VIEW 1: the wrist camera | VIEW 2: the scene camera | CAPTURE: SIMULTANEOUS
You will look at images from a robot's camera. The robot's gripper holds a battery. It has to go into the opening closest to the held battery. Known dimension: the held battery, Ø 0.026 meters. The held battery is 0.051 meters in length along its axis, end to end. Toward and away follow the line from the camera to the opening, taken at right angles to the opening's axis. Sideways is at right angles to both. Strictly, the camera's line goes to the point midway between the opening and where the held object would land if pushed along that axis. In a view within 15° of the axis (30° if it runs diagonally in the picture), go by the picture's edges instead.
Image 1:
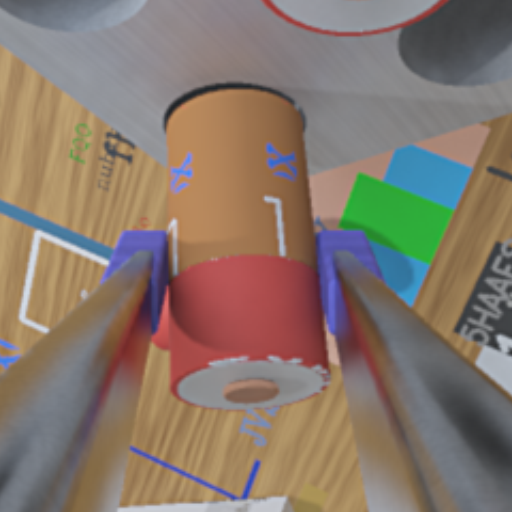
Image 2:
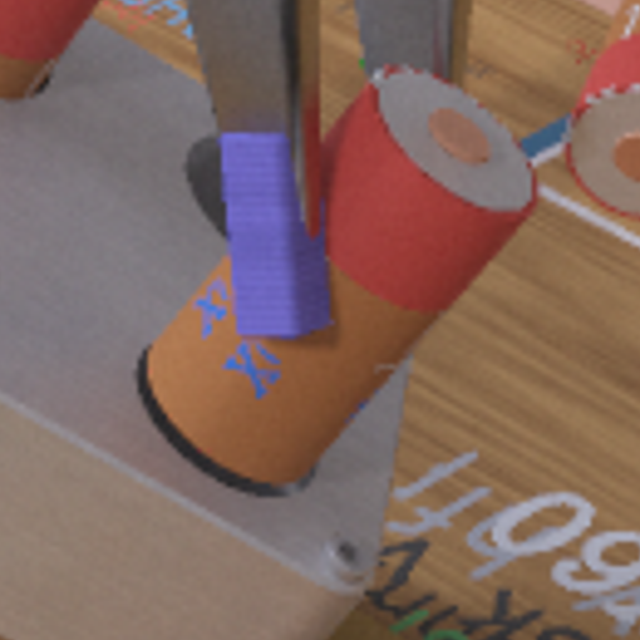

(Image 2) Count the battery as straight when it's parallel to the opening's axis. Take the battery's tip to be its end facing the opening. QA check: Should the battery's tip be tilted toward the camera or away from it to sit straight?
The tip should be tilted 3° away from the camera.
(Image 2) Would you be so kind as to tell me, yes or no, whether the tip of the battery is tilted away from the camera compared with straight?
No
